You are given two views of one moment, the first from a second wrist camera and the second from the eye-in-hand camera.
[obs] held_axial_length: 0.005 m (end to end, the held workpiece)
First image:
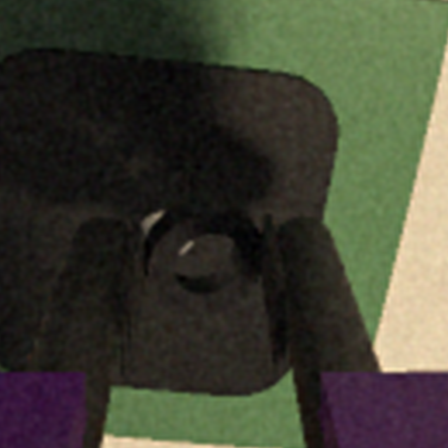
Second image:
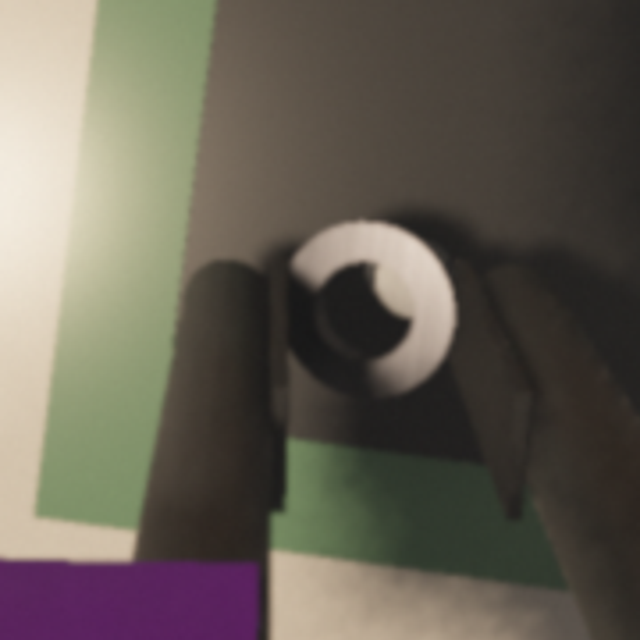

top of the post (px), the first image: (165, 235)
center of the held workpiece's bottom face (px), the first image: (199, 247)
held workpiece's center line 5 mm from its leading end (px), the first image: (207, 263)
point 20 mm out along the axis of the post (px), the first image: (162, 301)
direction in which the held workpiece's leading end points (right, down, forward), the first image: [-0.27, -0.48, 0.83]
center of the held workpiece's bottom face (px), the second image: (372, 305)
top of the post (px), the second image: (415, 278)
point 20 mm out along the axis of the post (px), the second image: (438, 296)
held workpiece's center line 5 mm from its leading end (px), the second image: (364, 310)
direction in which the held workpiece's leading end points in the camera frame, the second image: [0.30, -0.05, 0.95]
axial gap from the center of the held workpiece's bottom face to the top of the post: 8 mm
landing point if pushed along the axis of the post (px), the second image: (367, 297)
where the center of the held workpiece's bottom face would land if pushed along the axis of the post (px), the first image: (199, 223)

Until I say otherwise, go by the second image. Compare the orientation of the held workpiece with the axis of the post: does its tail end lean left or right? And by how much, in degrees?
16° left

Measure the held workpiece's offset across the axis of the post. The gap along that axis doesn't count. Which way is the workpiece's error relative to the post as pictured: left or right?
Left

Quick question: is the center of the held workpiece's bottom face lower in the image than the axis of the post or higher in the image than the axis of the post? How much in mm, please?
2 mm lower

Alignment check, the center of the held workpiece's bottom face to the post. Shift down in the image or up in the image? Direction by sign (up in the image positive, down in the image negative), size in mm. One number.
2
